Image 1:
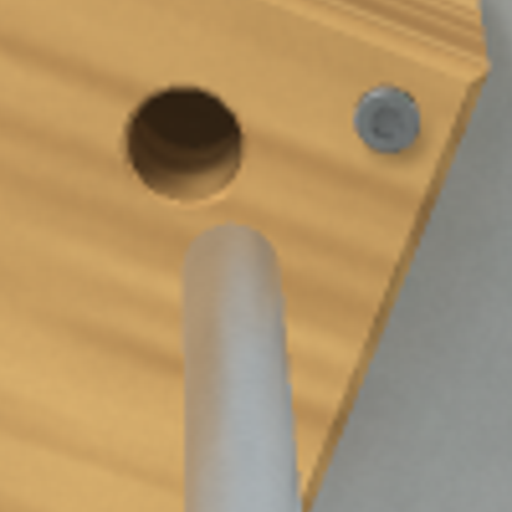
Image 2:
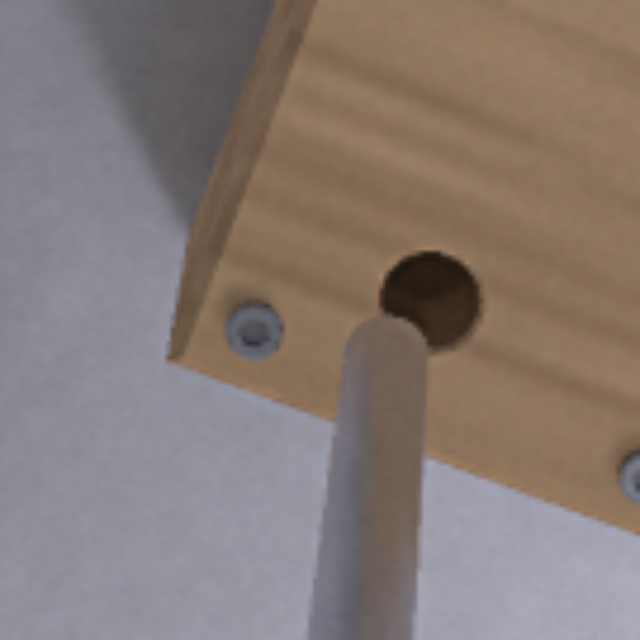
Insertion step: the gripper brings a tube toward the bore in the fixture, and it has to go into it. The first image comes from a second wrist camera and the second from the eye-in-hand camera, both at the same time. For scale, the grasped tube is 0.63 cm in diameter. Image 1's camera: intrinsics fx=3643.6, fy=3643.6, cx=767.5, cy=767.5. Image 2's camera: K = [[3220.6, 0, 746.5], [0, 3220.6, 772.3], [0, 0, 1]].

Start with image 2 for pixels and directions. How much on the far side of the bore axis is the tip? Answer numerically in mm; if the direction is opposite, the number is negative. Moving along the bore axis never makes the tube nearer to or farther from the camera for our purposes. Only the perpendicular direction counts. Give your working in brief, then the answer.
Image 2: tip at [387, 356], bore at [430, 301]
Image 1: tip at [231, 270], bore at [185, 147]
Let g be the gap along the axis, d the offset away from image 2's camera, and s the offset to the right in image 2
s ≈ -3.5 mm
In image 2 it looks 3.8 mm out along the axis: 0.29 g + 0.96 d + 0.02 s = 3.8
In image 1 it looks 7.3 mm out along the axis: 0.27 g - 0.95 d + 0.18 s = 7.3
Solving: g = 21.1 mm, d = -2.3 mm
=> -2.3
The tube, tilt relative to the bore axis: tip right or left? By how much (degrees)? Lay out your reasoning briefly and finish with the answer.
Tip at [387, 356]
50 mm back along its center line: [362, 614]
If it were straight, that would be at [394, 615]
The difference has a component of 31.4 px left
At about 16.94 px/mm, that's 31.4 / 16.94 = 1.9 mm
Its tail end leans asin(1.9 / 50) = 2° that way, so its tip points right
=> Right, 2°
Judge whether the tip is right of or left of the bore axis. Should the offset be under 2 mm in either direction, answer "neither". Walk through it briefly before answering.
Tip at [387, 356], bore at [430, 301]
Gap along the axis ≈ 21.3 mm
Pushed straight in, it lands at [384, 274]
Its miss has a component of 44.0 px left
Scale that way ≈ 12.63 px/mm
Offset = 44.0 / 12.63 = 3.5 mm
=> Left
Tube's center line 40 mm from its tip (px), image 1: [242, 491]
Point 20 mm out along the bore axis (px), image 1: [175, 231]
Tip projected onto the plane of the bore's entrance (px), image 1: [238, 178]
